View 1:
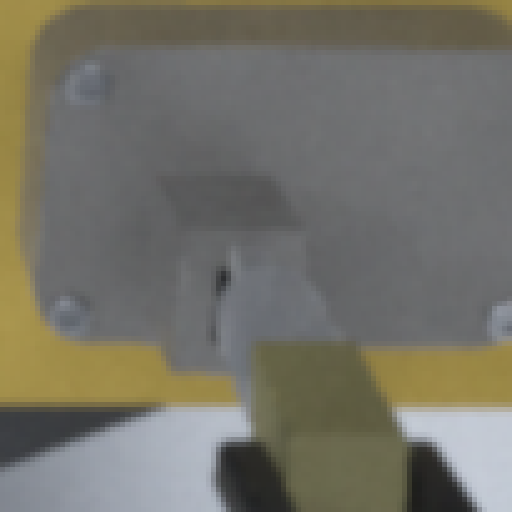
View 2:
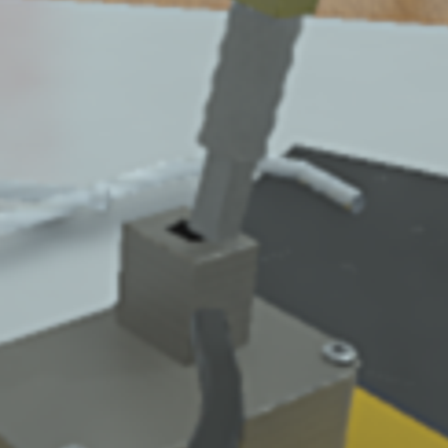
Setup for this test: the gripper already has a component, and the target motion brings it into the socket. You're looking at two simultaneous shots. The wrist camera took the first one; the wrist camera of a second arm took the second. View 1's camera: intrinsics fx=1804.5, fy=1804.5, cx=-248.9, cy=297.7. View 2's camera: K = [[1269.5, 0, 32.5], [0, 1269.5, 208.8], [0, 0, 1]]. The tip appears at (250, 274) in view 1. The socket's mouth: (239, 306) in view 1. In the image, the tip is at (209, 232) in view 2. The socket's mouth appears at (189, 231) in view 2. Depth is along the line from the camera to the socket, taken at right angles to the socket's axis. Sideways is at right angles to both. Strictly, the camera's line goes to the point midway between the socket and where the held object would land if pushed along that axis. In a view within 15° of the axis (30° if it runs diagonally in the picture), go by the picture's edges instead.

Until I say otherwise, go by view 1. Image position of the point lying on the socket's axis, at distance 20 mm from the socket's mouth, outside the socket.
(273, 370)

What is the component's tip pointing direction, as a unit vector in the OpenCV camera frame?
[0.13, -0.31, 0.94]

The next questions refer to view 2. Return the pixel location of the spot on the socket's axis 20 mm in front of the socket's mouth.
(196, 138)

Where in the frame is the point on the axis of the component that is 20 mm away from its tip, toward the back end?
(233, 139)

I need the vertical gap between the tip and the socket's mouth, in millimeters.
2.2

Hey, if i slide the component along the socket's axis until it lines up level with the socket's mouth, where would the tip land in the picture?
(208, 242)

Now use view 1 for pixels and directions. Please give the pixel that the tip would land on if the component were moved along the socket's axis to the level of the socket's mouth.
(246, 268)

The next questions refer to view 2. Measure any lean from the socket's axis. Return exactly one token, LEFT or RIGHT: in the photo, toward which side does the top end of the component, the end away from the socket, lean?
RIGHT

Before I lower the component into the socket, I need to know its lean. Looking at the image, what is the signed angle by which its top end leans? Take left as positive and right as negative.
-9°

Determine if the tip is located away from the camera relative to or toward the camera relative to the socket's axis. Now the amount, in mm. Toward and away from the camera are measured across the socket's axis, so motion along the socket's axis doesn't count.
4.4 mm toward

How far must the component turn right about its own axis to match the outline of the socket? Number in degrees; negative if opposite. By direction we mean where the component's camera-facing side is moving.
-4

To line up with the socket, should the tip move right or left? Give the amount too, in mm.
3.9 mm left

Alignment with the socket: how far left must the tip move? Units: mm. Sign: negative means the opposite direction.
3.9
